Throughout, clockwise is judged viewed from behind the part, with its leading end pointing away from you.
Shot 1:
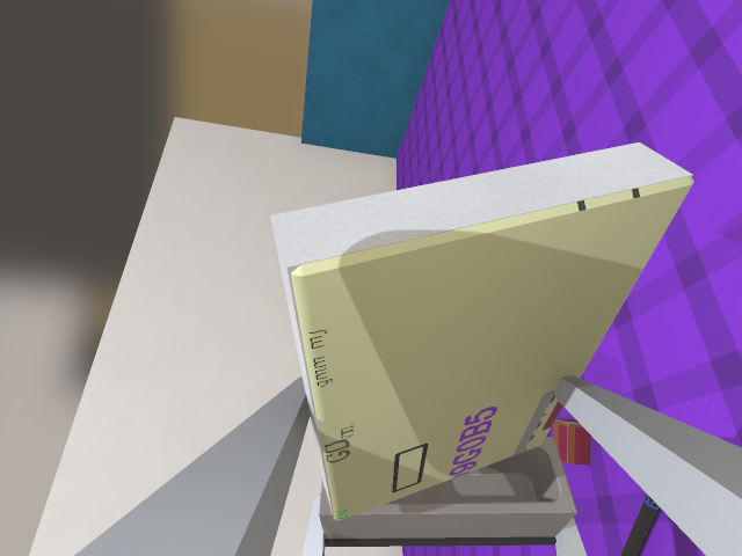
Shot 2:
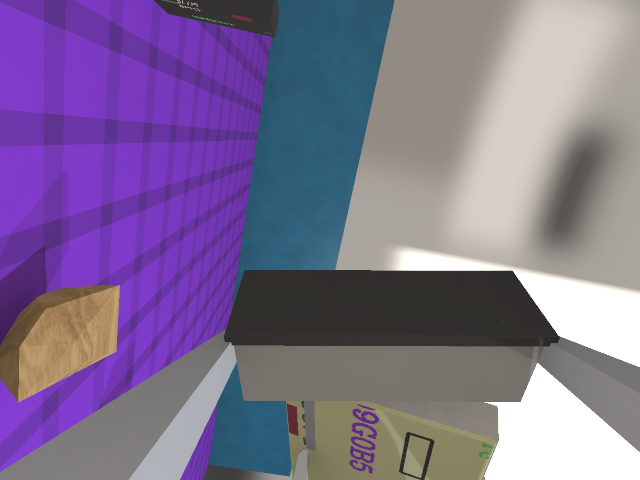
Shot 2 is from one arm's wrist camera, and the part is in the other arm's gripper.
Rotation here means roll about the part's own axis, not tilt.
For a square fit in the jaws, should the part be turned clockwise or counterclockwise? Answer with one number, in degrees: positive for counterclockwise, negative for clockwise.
-19.0
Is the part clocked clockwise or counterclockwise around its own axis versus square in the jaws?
Counterclockwise
